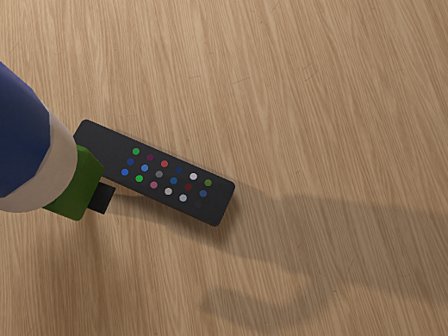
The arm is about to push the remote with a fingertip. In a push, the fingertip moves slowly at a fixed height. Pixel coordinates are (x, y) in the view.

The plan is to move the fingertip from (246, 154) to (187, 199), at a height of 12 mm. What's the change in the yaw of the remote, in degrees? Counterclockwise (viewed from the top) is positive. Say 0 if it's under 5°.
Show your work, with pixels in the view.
In the view, it goes mostly left.
The center of mass is at (149, 172).
The push's line passes below the center of mass.
Pushing left, below the center of mass, turns it clockwise.
Answer: -23
